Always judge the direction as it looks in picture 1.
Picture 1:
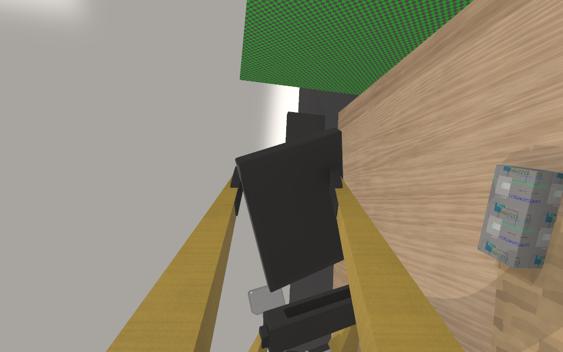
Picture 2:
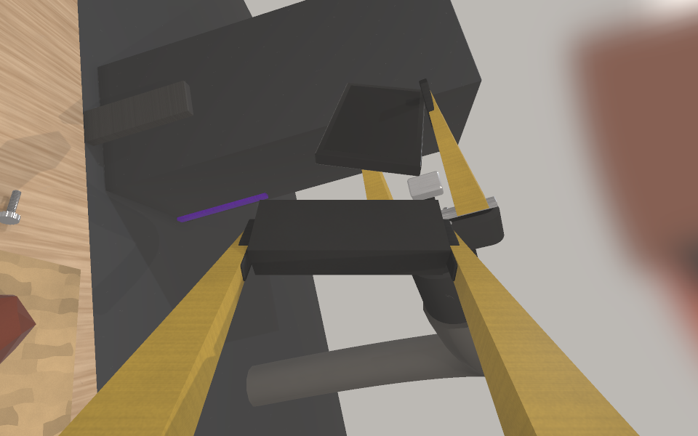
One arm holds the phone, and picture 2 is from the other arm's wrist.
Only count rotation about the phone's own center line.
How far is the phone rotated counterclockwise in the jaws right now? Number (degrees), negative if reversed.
23.6
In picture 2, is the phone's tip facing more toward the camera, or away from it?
toward
